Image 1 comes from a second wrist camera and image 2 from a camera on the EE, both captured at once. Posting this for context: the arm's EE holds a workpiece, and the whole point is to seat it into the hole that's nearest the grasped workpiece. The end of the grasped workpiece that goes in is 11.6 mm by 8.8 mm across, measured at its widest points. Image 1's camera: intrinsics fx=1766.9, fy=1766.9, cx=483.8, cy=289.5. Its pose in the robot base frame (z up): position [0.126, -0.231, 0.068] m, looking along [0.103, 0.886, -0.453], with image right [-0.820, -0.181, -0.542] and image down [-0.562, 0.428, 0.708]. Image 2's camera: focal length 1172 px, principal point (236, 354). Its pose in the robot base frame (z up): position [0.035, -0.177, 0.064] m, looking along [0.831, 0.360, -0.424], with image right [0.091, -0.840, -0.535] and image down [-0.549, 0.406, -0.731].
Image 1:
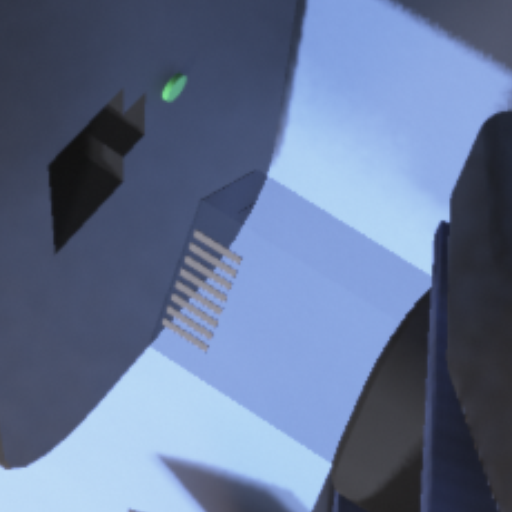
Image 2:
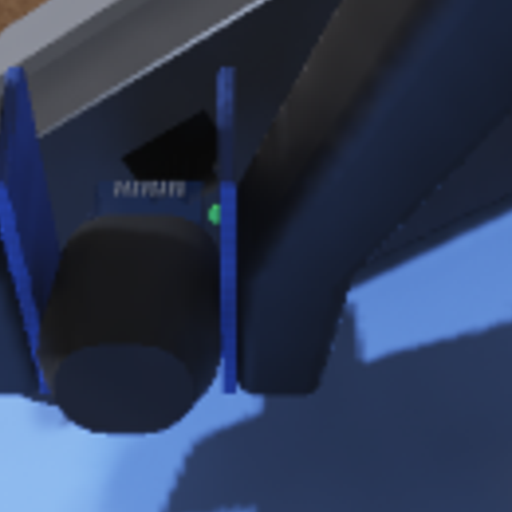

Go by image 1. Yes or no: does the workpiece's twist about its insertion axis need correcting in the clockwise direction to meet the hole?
No
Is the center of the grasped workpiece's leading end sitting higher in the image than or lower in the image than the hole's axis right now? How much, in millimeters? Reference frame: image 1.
Lower, 0.2 mm
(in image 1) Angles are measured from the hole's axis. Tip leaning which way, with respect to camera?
Away from the camera.
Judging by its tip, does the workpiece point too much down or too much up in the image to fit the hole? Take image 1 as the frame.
down
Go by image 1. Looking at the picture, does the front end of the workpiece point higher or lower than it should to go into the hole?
lower
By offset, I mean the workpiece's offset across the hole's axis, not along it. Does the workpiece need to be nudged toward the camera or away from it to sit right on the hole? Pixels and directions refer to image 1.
Toward it
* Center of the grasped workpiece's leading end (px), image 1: (200, 256)
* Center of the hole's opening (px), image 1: (87, 174)
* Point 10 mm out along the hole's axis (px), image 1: (215, 263)
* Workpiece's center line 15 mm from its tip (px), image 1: (393, 377)
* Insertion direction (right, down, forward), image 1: [-0.82, -0.56, 0.10]
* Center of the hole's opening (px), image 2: (178, 157)
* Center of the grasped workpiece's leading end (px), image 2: (151, 208)
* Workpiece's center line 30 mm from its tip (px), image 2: (131, 339)
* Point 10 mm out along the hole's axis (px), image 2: (166, 194)
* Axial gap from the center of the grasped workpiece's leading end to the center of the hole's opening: 8.2 mm
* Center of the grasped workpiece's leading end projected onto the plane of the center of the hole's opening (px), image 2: (161, 177)
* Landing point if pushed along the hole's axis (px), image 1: (99, 185)
